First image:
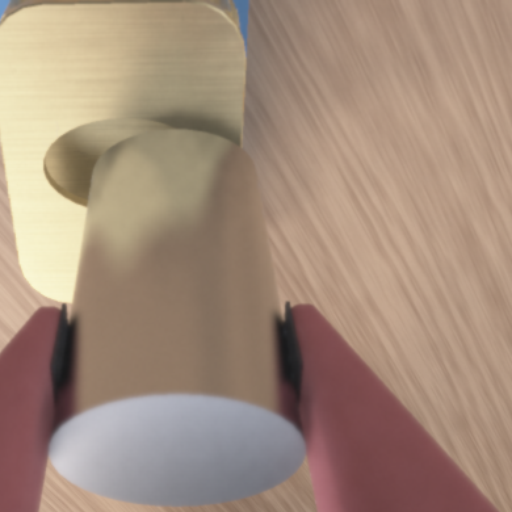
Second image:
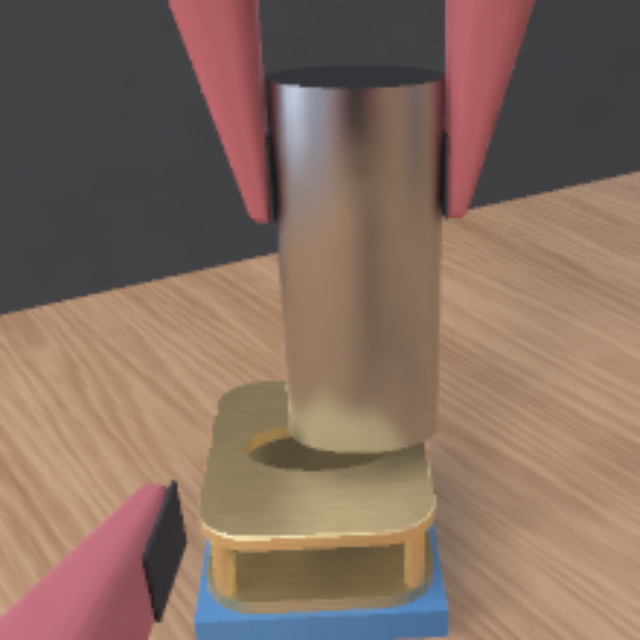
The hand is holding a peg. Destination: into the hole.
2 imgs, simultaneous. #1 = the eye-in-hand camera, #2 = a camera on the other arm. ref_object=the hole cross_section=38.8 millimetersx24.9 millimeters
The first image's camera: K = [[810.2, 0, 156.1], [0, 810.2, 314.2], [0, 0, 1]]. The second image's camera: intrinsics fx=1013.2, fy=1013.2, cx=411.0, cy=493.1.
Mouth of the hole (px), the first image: (125, 167)
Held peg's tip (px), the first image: (174, 177)
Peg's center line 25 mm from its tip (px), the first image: (174, 235)
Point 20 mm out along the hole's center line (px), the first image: (120, 210)
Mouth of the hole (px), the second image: (319, 445)
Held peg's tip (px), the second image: (364, 428)
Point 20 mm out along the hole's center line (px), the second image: (316, 375)
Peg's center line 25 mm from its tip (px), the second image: (362, 339)
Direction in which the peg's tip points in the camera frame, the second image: [0.00, 0.84, 0.55]
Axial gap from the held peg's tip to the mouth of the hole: 5 mm
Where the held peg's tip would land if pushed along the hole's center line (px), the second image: (364, 444)
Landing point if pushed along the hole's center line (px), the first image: (174, 168)
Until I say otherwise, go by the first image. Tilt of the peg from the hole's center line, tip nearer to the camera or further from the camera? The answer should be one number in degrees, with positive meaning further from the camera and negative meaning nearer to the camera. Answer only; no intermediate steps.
0
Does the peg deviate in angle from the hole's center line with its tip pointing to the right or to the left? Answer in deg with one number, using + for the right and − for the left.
0
